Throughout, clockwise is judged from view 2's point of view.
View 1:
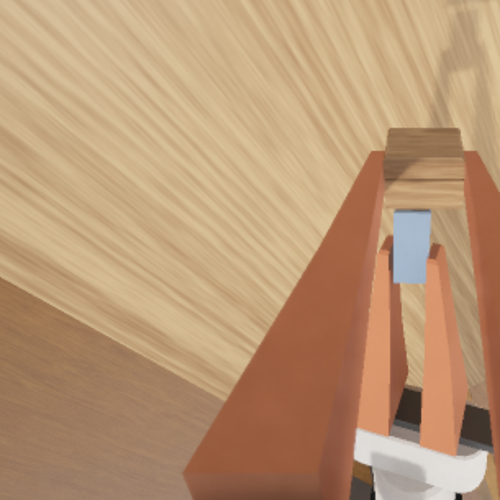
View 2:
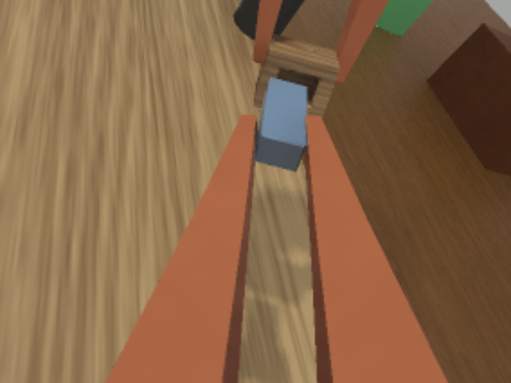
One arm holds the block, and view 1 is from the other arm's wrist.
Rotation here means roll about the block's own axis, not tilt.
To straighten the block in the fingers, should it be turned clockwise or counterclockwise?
counterclockwise
